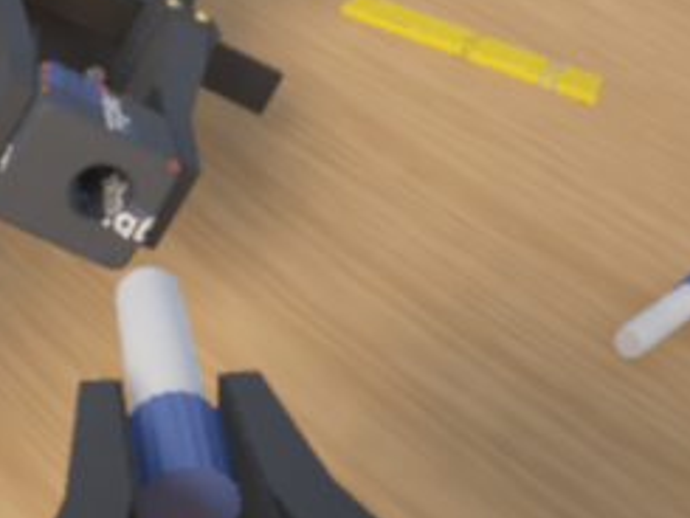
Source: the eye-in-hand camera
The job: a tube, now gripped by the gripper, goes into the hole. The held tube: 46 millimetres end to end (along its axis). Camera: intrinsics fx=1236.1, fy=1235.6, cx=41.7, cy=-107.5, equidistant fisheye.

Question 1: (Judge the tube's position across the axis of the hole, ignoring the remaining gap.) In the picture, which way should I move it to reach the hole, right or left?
left

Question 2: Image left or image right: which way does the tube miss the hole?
Image right

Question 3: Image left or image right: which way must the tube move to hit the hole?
Image left

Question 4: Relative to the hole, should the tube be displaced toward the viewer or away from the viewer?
Toward the viewer

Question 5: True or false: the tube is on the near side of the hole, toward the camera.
False
